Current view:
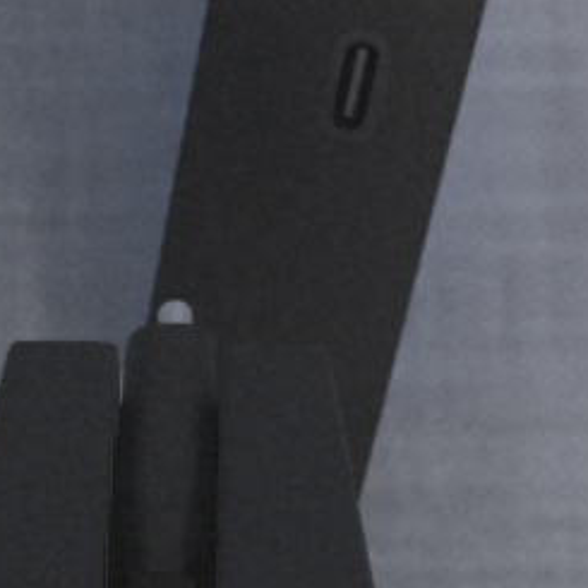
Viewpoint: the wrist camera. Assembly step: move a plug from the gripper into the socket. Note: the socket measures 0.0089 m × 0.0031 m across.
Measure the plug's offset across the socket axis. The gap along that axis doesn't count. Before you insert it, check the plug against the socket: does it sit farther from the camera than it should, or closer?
Farther
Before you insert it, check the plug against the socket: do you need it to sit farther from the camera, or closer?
Closer
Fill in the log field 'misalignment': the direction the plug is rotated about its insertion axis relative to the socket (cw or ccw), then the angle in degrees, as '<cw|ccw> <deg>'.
ccw 9.4
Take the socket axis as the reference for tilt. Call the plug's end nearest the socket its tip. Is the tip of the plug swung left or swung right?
It's swung left.
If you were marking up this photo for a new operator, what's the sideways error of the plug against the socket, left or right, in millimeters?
Left, 9.5 mm
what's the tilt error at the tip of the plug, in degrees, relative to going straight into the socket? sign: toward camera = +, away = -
+4.1°
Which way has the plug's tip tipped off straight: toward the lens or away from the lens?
Toward the lens, by 4.1°.
